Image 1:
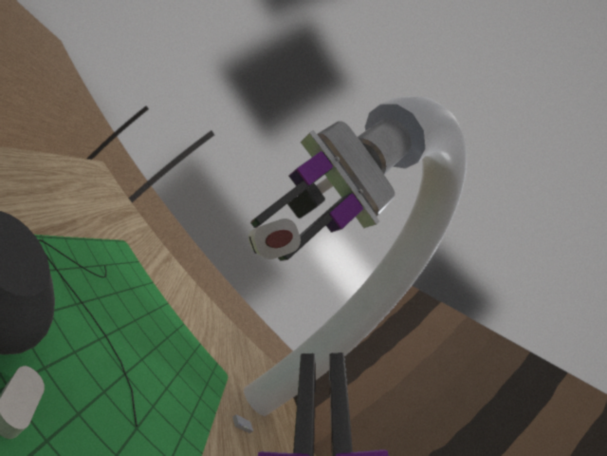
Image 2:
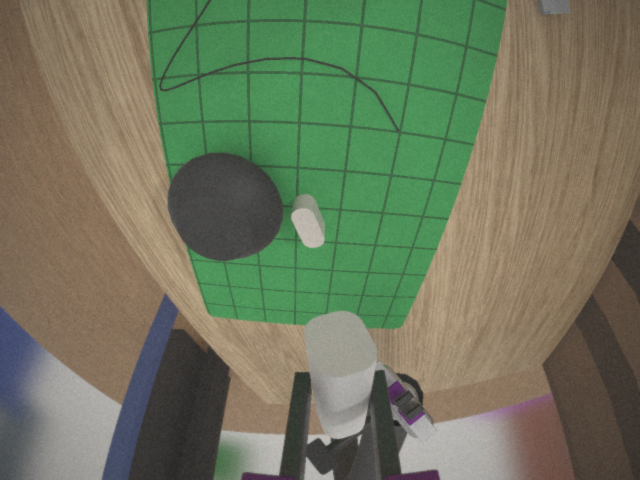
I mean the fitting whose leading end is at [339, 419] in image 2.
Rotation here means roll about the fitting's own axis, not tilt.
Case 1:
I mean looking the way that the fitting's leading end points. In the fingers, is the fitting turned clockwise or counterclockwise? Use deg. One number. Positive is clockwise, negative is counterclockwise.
-19

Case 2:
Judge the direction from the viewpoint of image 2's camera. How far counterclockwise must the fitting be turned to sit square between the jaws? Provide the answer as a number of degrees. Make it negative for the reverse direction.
-19
